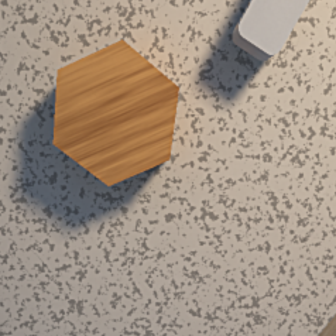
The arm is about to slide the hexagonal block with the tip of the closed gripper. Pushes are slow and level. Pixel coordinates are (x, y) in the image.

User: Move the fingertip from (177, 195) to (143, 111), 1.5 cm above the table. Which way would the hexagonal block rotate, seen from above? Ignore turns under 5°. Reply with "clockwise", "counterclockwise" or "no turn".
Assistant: counterclockwise
